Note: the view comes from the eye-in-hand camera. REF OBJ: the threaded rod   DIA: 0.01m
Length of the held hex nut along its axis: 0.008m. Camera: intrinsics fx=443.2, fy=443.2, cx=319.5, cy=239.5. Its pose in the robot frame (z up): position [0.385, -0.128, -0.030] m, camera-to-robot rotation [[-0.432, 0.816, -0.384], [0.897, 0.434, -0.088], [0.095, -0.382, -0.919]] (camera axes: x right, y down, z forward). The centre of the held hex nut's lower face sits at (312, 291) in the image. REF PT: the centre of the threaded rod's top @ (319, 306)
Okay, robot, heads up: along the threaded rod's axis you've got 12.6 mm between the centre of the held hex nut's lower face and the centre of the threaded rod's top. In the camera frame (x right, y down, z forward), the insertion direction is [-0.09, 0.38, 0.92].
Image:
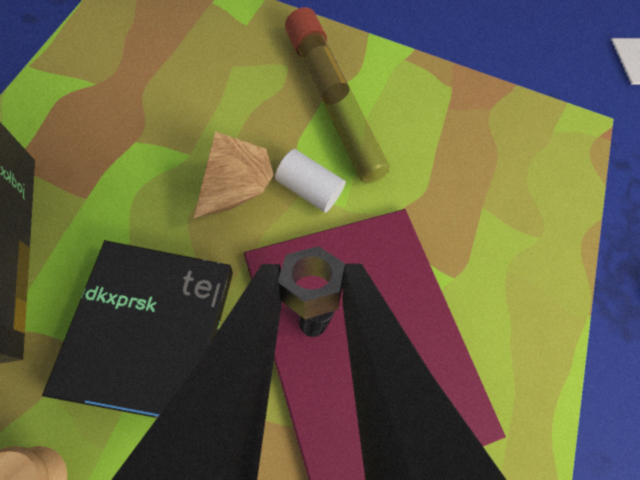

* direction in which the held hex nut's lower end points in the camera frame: [-0.01, 0.66, 0.75]
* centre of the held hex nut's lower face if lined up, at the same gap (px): (323, 295)
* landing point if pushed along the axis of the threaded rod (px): (308, 302)

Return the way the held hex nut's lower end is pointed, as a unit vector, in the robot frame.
[0.26, 0.22, -0.94]

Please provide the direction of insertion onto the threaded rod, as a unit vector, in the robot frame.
[0.00, 0.00, -1.00]

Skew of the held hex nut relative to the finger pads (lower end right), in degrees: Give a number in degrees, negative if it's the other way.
0

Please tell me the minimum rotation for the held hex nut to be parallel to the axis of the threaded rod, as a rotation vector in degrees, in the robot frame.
[-13, 15, 0]

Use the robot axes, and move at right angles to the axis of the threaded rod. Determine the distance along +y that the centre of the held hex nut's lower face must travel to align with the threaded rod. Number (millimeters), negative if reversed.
+3.3

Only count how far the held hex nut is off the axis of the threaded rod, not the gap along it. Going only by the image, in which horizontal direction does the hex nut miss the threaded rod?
Leftward

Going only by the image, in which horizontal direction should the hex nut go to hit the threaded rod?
Rightward

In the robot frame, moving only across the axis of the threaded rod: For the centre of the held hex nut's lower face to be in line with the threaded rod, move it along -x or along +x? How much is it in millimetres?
-x, 0.5 mm

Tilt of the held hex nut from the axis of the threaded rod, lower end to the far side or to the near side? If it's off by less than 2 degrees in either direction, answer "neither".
near side

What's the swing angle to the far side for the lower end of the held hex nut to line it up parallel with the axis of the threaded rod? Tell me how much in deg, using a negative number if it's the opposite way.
+17

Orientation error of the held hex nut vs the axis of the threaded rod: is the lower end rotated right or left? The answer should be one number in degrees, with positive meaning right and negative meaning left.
+10

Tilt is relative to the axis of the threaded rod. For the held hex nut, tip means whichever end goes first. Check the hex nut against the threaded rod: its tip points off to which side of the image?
Right
